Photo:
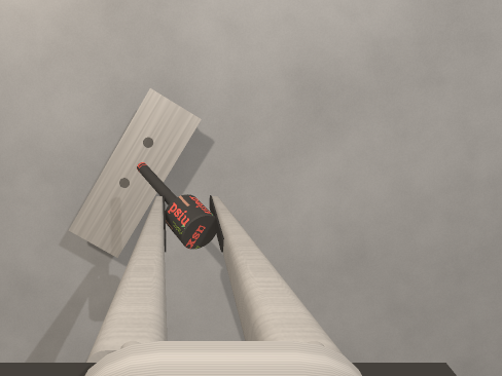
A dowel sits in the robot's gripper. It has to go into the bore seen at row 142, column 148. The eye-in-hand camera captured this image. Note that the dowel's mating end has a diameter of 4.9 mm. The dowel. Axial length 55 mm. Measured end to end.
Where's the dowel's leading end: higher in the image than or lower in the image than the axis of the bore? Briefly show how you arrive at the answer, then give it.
Tip at [141, 166], bore at [148, 142]
Gap along the axis ≈ 30.8 mm
Pushed straight in, it lands at [143, 159]
Its miss has a component of 17.3 px toward the bottom of the picture
Scale that way ≈ 1.85 px/mm
Offset = 17.3 / 1.85 = 9.4 mm
=> lower
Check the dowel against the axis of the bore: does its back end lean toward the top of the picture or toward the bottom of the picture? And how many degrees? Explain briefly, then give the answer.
Tip at [141, 166]
50 mm back along its center line: [193, 224]
If it were straight, that would be at [136, 184]
The difference has a component of 45.1 px toward the bottom of the picture
At about 2.64 px/mm, that's 45.1 / 2.64 = 17.1 mm
Its back end leans asin(17.1 / 50) = 20° that way, so its tip points toward the top of the picture
=> 20 degrees down
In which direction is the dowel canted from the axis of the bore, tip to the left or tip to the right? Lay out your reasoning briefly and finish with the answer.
Tip at [141, 166]
50 mm back along its center line: [193, 224]
If it were straight, that would be at [136, 184]
The difference has a component of 57.9 px to the right
At about 2.71 px/mm, that's 57.9 / 2.71 = 21.4 mm
Its back end leans asin(21.4 / 50) = 25° that way, so its tip points to the left
=> left
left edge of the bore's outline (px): [142, 142]
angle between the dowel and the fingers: 27 degrees
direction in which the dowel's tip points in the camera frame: [-0.43, -0.50, 0.75]
